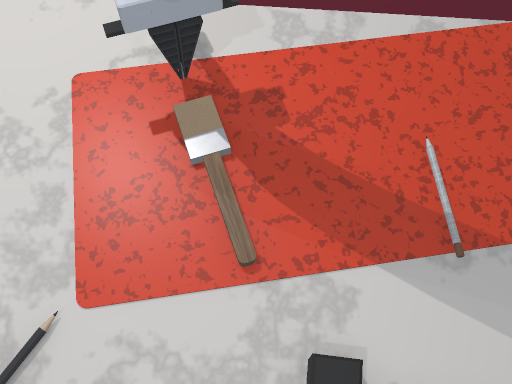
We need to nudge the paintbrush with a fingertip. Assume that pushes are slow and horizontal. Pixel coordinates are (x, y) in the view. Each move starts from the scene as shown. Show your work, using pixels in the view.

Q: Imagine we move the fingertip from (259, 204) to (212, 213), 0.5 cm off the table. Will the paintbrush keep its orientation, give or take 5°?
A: Center of mass: (213, 161)
Looking along the push, its line passes 5.7 cm left of the center of mass.
Pushing on the left turns it clockwise.
Answer: No.

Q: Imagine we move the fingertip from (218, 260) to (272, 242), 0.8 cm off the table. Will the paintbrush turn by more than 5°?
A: Center of mass: (213, 161)
Looking along the push, its line passes 10.6 cm right of the center of mass.
Pushing on the right turns it counterclockwise.
Answer: Yes.

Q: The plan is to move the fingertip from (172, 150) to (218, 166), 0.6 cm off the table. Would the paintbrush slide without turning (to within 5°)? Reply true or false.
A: Center of mass: (213, 161)
Looking along the push, its line passes 0.3 cm right of the center of mass.
That leaves almost no lever to turn it.
Answer: true

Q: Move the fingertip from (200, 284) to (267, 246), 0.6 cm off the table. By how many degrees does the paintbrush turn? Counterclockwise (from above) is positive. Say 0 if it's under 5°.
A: Center of mass: (213, 161)
Looking along the push, its line passes 11.0 cm right of the center of mass.
Pushing on the right turns it counterclockwise.
Answer: 15

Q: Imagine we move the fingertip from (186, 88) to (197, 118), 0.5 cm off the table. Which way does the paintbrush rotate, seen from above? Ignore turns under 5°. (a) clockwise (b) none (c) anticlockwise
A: Center of mass: (213, 161)
The line of the push goes through the center of mass.
That leaves almost no lever to turn it.
Answer: b

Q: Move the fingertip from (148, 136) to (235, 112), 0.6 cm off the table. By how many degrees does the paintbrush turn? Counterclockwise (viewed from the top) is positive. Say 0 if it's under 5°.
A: Center of mass: (213, 161)
Looking along the push, its line passes 5.2 cm left of the center of mass.
Pushing on the left turns it clockwise.
Answer: -31

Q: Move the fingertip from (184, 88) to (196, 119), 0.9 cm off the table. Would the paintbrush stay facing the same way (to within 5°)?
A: Center of mass: (213, 161)
The line of the push goes through the center of mass.
That leaves almost no lever to turn it.
Answer: Yes
